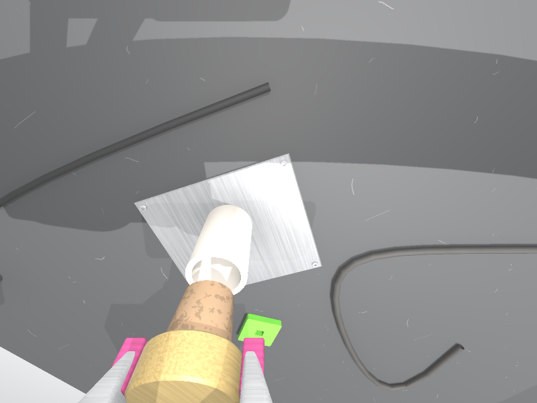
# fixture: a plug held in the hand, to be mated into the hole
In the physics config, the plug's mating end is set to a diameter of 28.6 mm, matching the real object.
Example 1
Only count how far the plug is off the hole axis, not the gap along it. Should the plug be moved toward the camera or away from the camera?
away from the camera

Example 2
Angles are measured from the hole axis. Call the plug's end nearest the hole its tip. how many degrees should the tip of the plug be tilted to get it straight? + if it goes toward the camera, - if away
-3.1°
